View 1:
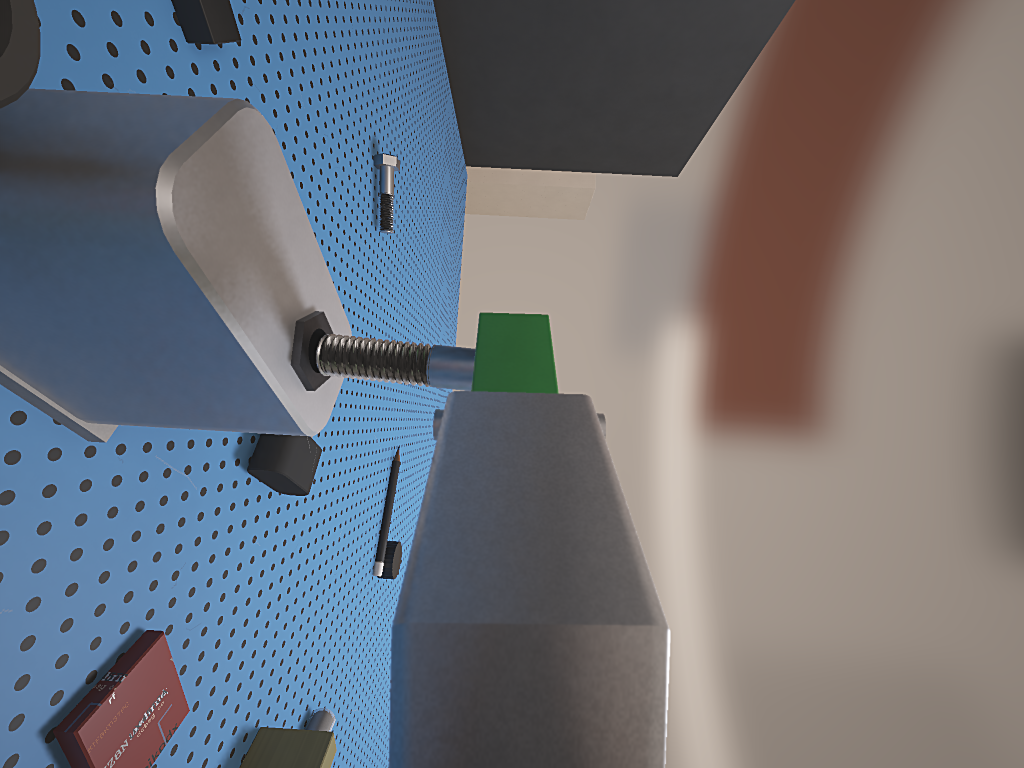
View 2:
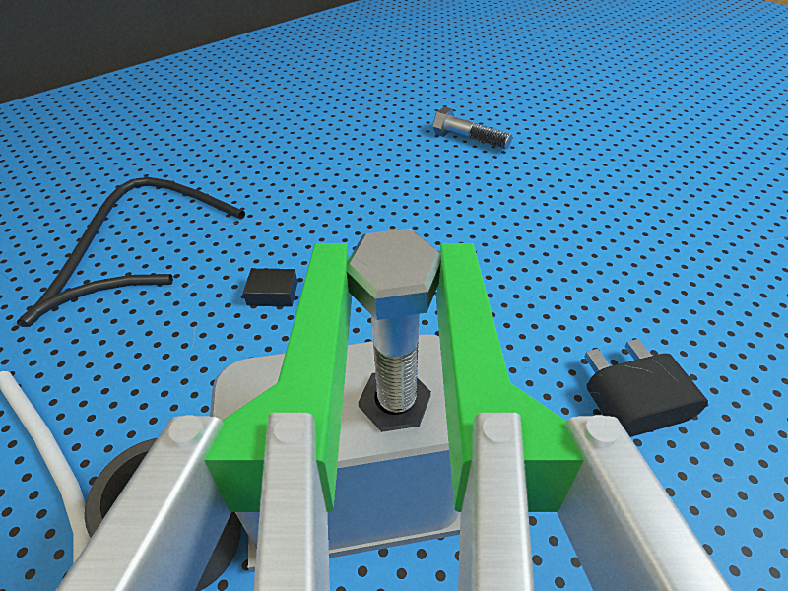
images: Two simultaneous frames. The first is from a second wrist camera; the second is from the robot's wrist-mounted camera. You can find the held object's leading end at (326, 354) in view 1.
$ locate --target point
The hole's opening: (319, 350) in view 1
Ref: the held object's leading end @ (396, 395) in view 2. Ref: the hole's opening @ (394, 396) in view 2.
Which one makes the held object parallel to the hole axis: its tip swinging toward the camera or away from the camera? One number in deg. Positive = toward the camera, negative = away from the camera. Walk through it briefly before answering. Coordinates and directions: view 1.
If it were straight, the held object would be seen about 66° from end-on
It's seen about 62° from end-on
Its back end leans 66 - 62 = 4° toward the camera, so its tip points away from the camera
Answer: +4
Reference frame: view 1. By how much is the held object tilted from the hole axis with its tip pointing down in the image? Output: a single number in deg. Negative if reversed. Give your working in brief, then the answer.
Tip at (326, 354)
30 mm back along its center line: (431, 365)
If it were straight, that would be at (433, 360)
The difference has a component of 5.1 px down in the image
At about 3.64 px/mm, that's 5.1 / 3.64 = 1.4 mm
Its back end leans asin(1.4 / 30) = 3° that way, so its tip points up in the image
Answer: -3
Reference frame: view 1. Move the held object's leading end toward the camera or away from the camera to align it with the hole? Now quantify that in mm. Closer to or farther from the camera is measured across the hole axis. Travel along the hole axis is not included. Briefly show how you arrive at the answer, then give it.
View 1: tip at (326, 354), hole at (319, 350)
View 2: tip at (396, 395), hole at (394, 396)
Let g be the gap along the axis, d the offset away from view 1's camera, and s the offset downward in view 1
s ≈ 0.9 mm
In view 1 it looks 1.8 mm out along the axis: 0.91 g + 0.42 d = 1.8
In view 2 it looks 0.6 mm across the axis (right is positive): 0.65 d + 0.76 s = 0.6
Solving: g = 2.0 mm, d = -0.1 mm
Answer: away, 0.1 mm
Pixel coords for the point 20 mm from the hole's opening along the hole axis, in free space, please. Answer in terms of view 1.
(390, 354)
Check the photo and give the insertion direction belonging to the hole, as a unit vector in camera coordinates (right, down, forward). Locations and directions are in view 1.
[-1.00, -0.06, 0.01]
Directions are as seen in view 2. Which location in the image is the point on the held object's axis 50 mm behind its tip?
(394, 288)
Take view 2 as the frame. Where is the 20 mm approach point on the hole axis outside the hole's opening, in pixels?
(394, 356)
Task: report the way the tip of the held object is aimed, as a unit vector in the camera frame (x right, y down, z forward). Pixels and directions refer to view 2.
[0.01, 0.63, 0.78]
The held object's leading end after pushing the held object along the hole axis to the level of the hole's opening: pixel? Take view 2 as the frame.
(396, 398)
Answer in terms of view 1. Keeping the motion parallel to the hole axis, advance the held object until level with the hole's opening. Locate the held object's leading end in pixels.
(318, 354)
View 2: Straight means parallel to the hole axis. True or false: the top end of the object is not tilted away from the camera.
True
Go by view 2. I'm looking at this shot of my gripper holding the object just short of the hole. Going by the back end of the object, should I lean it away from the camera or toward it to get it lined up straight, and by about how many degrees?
Away from the camera, 5°
